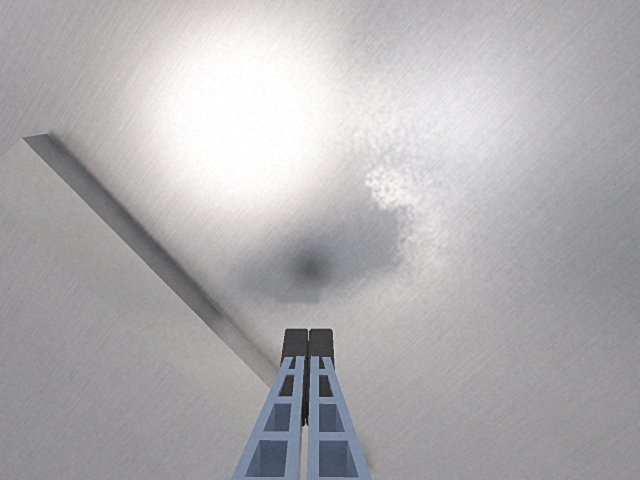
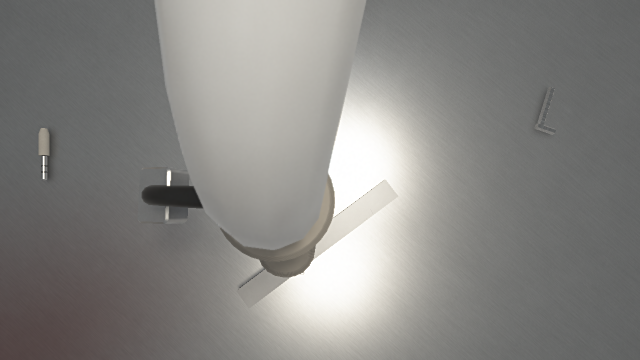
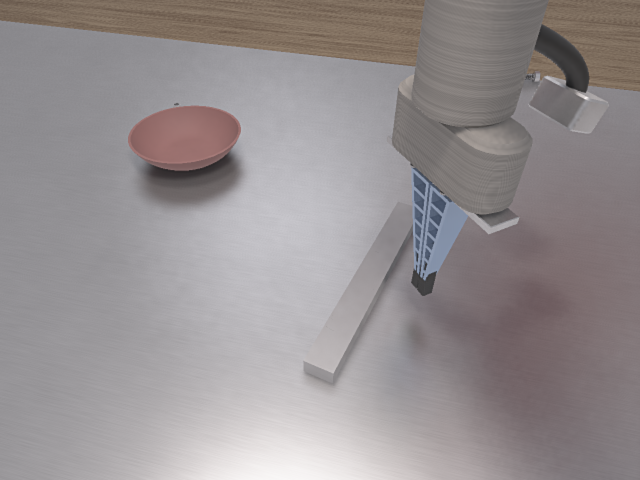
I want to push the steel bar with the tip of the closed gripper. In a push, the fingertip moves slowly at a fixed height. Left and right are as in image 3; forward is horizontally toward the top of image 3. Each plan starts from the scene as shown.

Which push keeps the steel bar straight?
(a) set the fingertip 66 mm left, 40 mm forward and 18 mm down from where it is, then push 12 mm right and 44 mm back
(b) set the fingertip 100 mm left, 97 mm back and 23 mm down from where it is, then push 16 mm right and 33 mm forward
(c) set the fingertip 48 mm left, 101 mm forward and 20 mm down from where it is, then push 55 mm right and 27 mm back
(b)
